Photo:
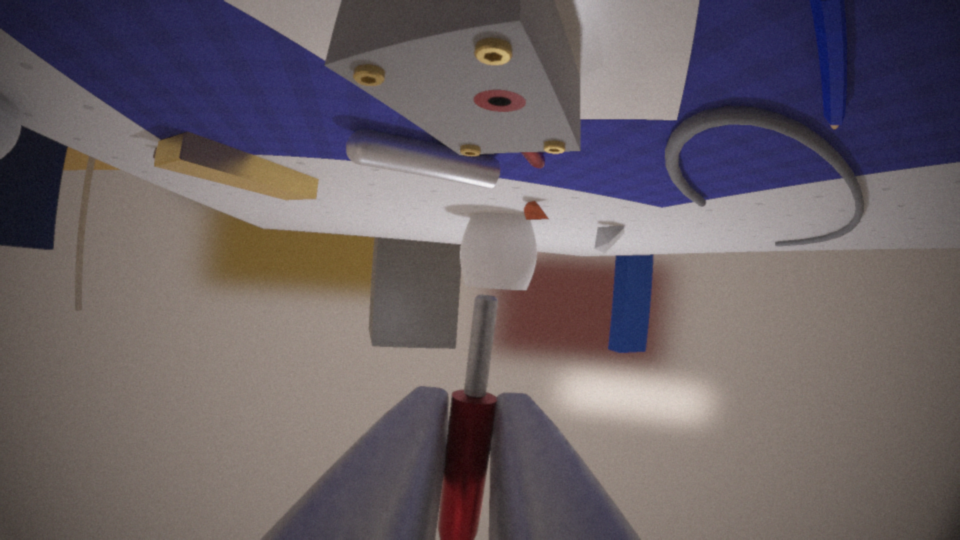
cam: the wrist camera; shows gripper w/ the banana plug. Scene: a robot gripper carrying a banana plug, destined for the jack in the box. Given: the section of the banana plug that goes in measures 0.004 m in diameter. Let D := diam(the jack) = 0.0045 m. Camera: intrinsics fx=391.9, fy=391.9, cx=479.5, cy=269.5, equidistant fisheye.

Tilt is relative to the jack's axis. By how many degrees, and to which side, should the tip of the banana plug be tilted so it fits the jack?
3° to the left

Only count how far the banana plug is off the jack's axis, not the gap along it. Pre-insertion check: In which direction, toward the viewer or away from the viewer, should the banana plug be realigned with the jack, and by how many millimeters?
Away from the viewer, 0.9 mm
